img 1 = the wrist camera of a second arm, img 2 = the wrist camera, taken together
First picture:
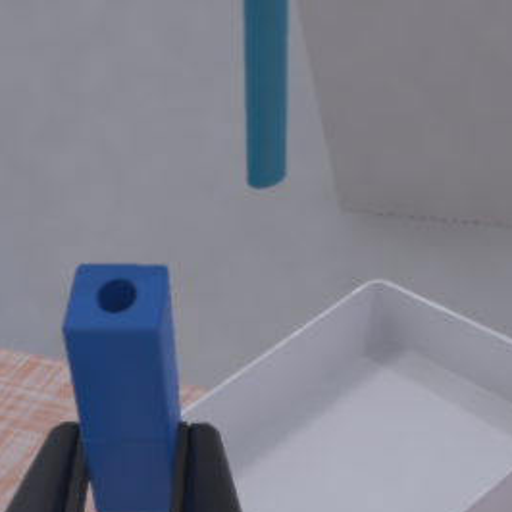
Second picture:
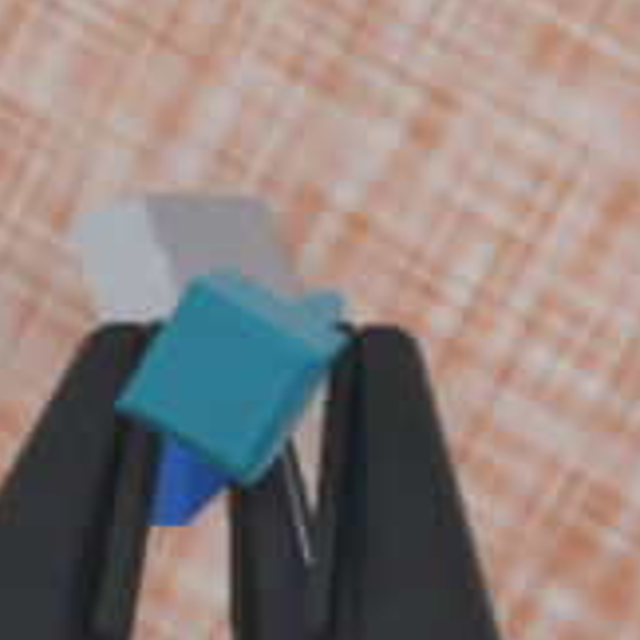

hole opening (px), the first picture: [116, 295]
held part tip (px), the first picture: [266, 176]
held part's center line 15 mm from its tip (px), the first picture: [266, 75]
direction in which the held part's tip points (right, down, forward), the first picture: [-0.01, 0.70, 0.71]
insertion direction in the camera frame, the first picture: [-0.01, 0.70, 0.71]
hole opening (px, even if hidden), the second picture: [123, 451]
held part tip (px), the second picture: [316, 323]
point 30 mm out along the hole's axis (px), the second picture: [57, 493]
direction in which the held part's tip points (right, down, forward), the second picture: [-0.04, -0.12, 0.99]
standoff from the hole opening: 11 mm
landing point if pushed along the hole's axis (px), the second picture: [328, 316]
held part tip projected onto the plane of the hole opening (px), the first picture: [267, 239]

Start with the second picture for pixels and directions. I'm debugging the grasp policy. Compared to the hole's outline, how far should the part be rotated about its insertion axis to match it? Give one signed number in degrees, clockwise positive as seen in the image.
-30.8°

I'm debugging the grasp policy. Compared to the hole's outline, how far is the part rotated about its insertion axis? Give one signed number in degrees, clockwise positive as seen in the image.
30.8°

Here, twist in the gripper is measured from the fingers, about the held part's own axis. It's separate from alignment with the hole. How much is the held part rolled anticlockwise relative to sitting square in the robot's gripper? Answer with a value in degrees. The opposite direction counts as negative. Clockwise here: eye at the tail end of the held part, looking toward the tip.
-30.8

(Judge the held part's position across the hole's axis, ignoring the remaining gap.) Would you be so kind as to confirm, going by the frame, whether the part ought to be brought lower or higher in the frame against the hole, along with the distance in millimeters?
Lower, 14 mm

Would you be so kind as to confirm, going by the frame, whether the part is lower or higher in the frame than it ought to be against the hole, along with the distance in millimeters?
Higher, 14 mm

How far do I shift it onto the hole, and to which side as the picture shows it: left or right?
21 mm to the left
